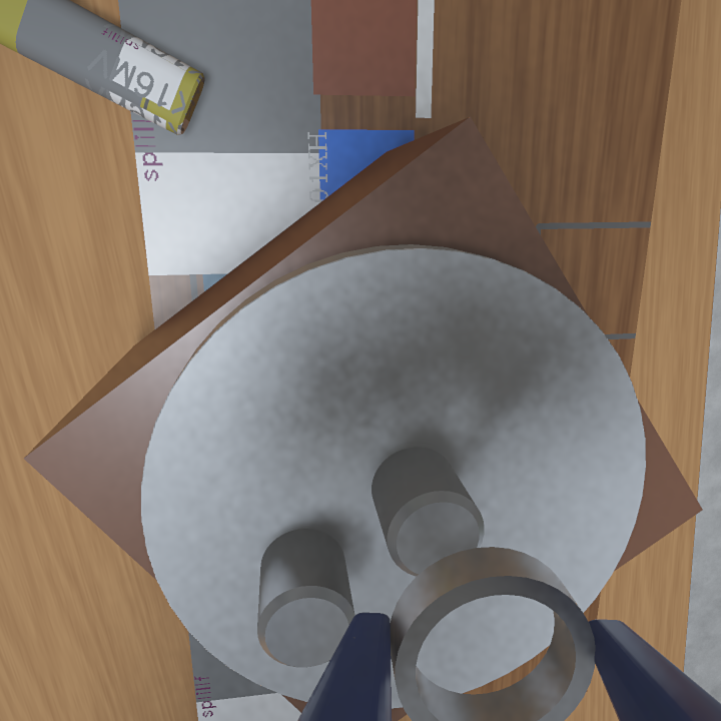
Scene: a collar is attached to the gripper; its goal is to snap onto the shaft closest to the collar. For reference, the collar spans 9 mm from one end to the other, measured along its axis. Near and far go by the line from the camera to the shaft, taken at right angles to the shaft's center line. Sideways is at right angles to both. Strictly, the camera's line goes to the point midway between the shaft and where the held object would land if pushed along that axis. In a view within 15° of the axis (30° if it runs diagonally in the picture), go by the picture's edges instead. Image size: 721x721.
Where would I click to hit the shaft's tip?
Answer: (438, 540)
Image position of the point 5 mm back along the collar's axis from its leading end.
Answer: (489, 649)
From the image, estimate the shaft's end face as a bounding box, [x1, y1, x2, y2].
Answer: [396, 502, 479, 576]
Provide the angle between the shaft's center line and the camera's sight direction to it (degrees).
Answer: 37 degrees
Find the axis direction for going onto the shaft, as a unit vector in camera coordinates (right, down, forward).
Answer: [-0.14, -0.28, 0.95]
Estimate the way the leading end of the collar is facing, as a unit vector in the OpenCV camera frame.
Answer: [-0.07, -0.21, 0.97]
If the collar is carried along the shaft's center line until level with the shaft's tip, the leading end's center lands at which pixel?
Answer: (434, 529)
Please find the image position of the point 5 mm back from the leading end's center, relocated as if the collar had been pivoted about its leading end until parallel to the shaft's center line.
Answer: (490, 651)
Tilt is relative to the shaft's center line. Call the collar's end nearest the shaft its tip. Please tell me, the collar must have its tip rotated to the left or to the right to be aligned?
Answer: To the left.
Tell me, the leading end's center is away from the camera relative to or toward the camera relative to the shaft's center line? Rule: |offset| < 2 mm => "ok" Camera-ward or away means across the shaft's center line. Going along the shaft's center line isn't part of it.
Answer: Toward
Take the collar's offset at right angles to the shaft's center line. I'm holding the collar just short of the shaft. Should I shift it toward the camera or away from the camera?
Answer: I should shift it away from the camera.
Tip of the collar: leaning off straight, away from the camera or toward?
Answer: Away
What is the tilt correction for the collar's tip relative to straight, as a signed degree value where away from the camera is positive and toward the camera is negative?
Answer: -5°
